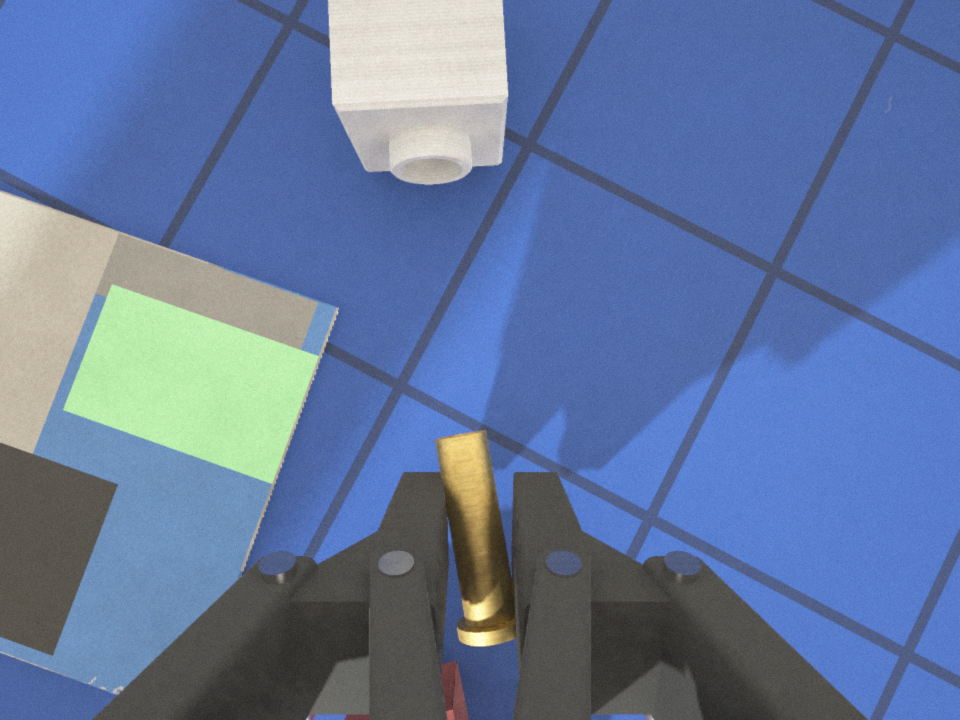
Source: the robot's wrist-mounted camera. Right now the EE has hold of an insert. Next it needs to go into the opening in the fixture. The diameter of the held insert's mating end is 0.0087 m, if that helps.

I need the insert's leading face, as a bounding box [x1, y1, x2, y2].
[434, 430, 485, 439]
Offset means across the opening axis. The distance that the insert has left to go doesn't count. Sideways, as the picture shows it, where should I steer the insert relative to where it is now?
Further left
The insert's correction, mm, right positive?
-2.6 mm
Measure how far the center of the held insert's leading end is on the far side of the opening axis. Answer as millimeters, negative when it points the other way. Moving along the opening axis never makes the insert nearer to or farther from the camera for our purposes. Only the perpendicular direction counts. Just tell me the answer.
-2.0
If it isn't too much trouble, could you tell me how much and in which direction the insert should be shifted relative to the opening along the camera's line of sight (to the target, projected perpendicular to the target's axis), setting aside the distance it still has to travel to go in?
2.0 mm away from the camera
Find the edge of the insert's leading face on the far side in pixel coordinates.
(460, 433)
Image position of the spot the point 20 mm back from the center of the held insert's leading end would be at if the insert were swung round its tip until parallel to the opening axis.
(466, 557)
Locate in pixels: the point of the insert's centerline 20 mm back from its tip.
(481, 556)
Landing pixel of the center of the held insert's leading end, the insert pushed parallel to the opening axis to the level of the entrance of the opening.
(446, 165)
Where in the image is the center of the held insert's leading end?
(460, 435)
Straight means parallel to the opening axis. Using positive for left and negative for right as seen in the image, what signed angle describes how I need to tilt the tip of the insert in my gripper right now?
-7°
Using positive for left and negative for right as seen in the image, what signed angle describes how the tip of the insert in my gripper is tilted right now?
7°
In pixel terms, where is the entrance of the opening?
(431, 170)
